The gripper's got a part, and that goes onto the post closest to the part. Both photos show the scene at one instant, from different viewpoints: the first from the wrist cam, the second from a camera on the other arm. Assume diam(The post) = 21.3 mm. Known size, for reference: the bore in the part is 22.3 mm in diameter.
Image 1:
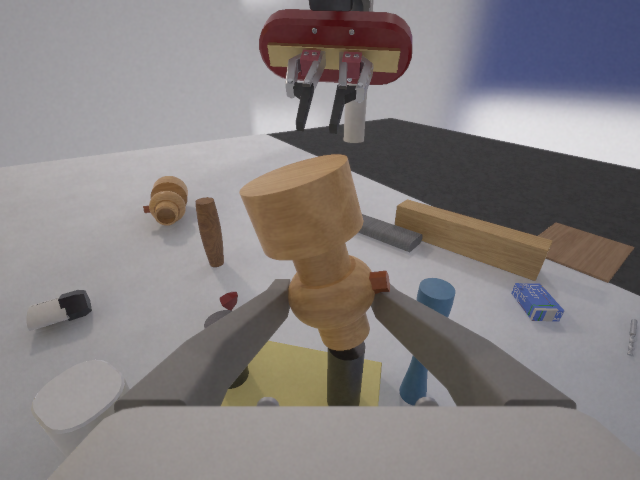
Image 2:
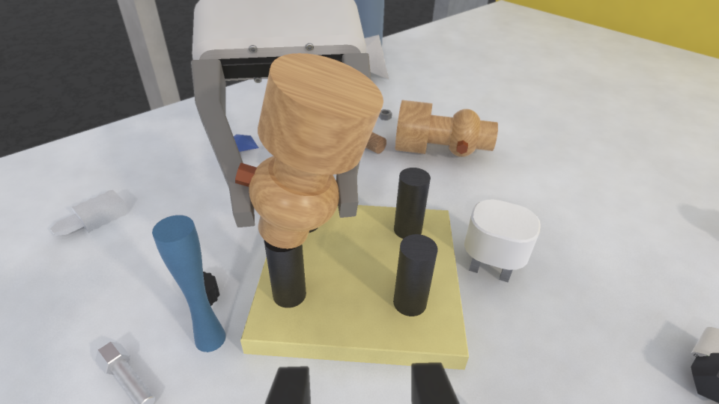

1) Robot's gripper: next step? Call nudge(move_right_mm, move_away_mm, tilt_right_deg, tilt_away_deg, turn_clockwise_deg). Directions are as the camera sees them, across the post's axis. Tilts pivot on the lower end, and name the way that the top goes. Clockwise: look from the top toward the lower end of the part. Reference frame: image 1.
nudge(1.0, -1.6, 17, -3, 0)
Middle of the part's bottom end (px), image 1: (345, 331)
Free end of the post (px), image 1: (346, 345)
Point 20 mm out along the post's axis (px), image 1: (348, 319)
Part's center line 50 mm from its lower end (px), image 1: (320, 255)
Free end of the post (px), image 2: (282, 238)
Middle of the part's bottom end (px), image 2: (283, 229)
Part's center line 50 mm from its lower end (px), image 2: (304, 160)
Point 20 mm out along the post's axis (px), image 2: (279, 212)
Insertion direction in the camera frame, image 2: [-0.03, 0.77, 0.64]
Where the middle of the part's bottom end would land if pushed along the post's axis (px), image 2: (284, 240)
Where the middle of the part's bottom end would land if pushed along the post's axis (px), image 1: (344, 342)
